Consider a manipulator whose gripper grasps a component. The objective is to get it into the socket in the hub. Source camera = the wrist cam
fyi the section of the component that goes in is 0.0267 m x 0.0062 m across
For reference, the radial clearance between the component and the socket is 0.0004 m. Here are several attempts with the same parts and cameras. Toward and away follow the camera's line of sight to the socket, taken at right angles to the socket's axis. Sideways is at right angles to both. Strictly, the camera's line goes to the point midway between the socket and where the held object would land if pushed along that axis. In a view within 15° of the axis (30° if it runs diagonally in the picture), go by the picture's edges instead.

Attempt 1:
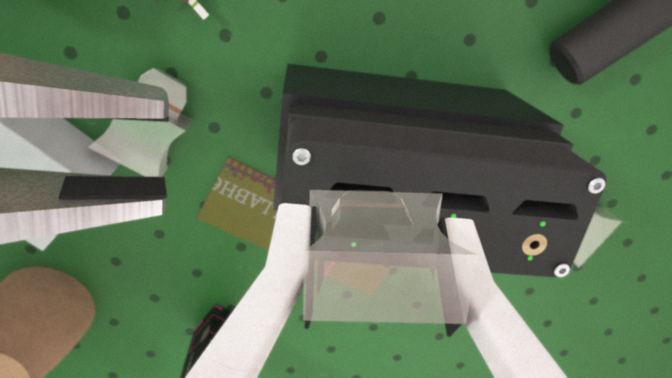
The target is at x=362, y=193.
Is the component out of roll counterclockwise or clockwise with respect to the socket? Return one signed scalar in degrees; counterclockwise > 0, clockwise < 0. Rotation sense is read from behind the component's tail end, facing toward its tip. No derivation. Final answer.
5
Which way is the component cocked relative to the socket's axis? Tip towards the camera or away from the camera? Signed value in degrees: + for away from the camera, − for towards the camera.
4
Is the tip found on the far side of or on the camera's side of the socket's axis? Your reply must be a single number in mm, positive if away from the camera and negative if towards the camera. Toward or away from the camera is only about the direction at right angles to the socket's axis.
-1

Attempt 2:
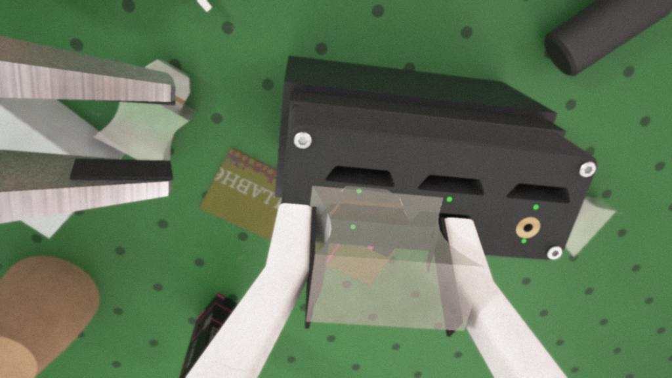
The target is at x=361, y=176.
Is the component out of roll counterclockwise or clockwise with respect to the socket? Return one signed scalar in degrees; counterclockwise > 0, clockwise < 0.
0
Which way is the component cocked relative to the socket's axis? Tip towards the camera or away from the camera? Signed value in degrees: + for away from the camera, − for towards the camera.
0
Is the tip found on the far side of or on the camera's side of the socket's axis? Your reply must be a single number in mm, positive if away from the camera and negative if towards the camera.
0

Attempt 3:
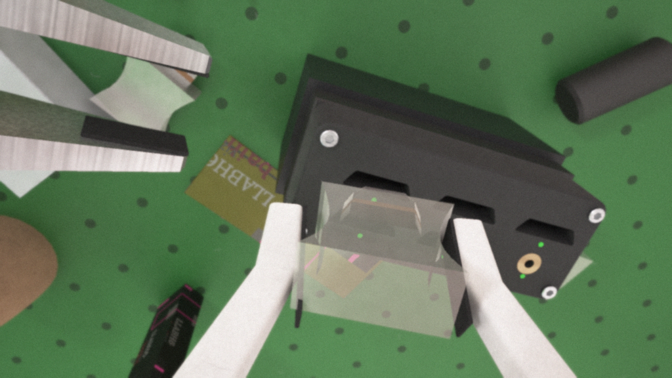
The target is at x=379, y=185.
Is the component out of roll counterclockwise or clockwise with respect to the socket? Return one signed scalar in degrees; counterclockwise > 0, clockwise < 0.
11
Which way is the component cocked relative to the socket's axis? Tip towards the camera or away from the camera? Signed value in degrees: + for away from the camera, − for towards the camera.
5
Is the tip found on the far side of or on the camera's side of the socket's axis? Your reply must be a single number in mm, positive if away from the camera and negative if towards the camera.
0

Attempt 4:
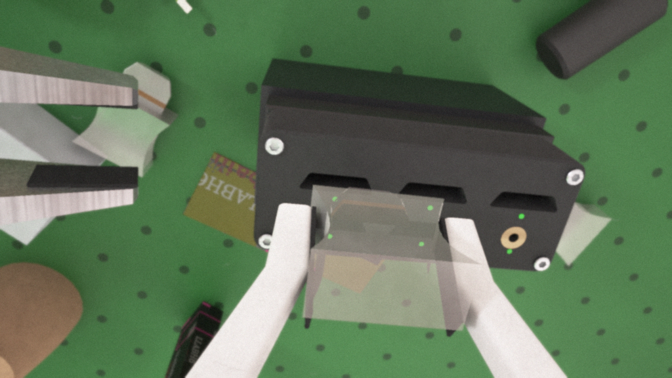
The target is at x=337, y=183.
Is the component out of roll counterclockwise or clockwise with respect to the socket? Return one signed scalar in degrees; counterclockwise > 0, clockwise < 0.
0
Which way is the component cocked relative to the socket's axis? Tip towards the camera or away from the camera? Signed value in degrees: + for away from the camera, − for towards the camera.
2
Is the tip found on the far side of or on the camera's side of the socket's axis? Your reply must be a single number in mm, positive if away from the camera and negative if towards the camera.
4

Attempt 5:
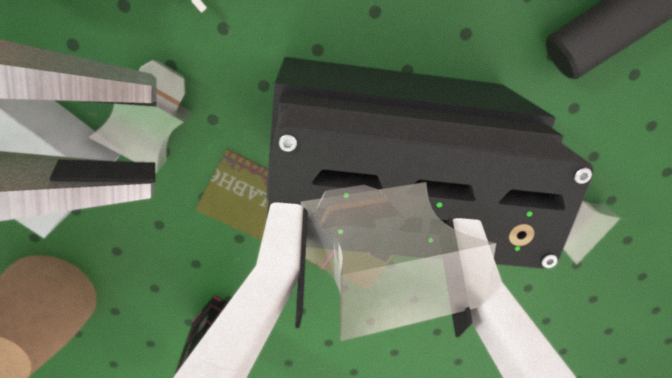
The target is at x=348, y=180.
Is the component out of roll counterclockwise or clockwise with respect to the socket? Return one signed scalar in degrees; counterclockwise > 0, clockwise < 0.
8
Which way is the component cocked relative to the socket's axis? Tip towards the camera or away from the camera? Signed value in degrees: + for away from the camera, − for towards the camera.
-3
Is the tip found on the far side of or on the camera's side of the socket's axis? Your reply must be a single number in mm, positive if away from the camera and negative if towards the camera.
-1

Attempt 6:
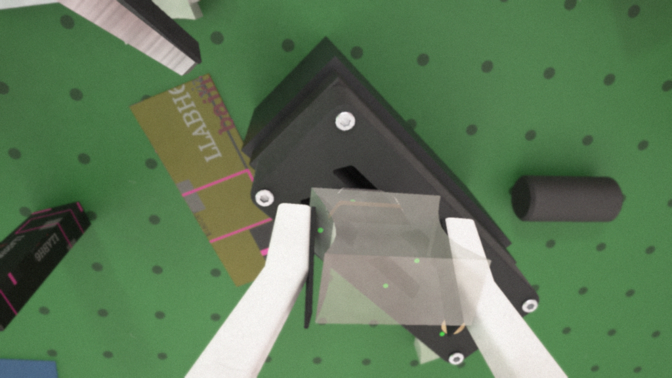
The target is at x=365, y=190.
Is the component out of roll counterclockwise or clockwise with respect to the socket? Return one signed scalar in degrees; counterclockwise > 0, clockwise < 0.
39
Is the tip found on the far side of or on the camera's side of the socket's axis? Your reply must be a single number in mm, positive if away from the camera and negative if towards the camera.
1

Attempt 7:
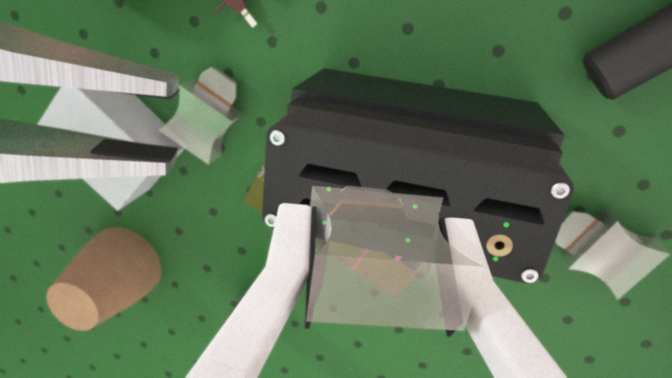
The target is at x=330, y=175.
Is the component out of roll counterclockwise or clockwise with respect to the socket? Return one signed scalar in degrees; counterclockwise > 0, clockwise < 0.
-1
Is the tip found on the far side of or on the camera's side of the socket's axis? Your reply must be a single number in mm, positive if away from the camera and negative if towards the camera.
-12

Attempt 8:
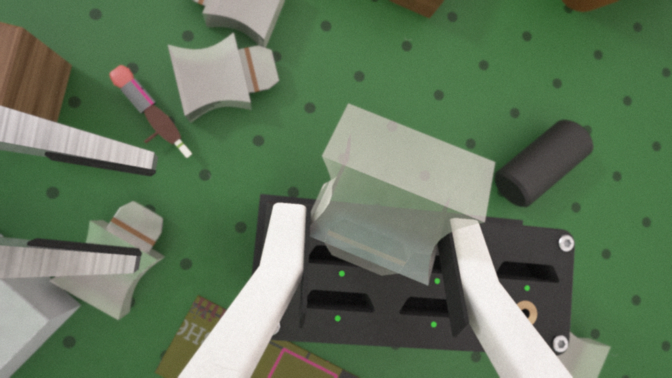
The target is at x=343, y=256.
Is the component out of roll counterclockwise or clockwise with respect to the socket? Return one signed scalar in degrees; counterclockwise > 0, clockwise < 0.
-20
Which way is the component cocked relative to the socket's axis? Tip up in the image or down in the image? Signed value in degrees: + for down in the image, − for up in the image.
31
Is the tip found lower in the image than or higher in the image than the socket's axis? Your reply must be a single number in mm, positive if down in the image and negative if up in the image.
0
